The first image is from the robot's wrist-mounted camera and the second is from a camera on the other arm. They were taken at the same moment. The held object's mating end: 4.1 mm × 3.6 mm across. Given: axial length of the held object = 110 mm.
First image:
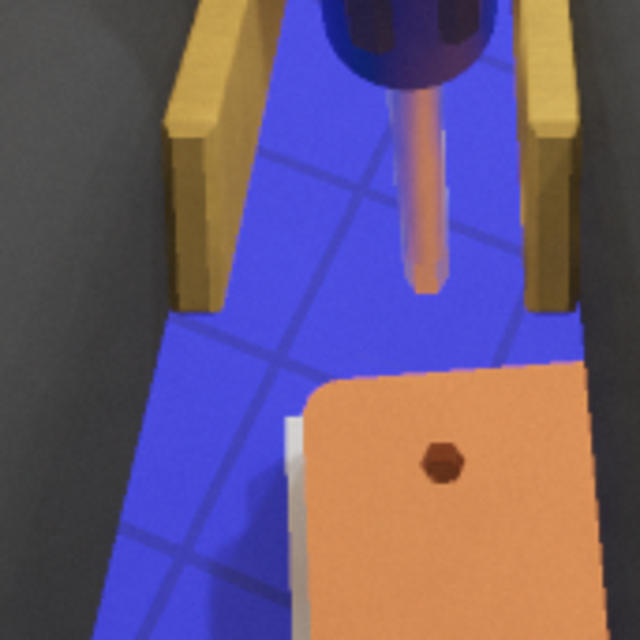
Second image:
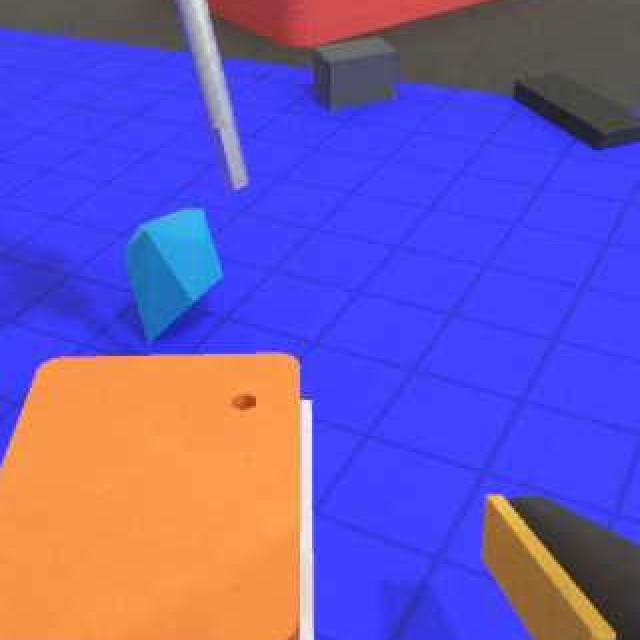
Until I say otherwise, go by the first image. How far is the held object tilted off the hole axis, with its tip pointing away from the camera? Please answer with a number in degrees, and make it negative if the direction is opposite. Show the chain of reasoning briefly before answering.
If it were straight, the held object would be seen about 27° from end-on
It's seen about 16° from end-on
Its top leans 27 - 16 = 11° closer to the camera, so its tip points farther from the camera
So: 11

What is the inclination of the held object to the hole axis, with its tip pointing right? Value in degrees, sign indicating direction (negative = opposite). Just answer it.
2

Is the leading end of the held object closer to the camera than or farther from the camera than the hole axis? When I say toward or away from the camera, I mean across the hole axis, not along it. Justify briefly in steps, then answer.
The first image: tip at [426, 275], hole at [442, 462]
The second image: tip at [237, 186], hole at [243, 401]
Let g be the gap along the axis, d the offset away from the first image's camera, and s the offset to the right in the first image
s ≈ -2.8 mm
In the first image it looks 15.9 mm out along the axis: 0.37 g + 0.93 d + 0.01 s = 15.9
In the second image it looks 33.1 mm out along the axis: 0.78 g - 0.15 d - 0.61 s = 33.1
Solving: g = 40.4 mm, d = 1.0 mm
So: farther
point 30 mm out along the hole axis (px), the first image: [452, 338]
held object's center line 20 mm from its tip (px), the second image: [203, 52]
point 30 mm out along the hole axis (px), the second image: [232, 255]
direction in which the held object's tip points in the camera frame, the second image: [0.23, 0.78, 0.58]
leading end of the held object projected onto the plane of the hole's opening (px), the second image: [251, 392]
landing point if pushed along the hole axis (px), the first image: [417, 452]
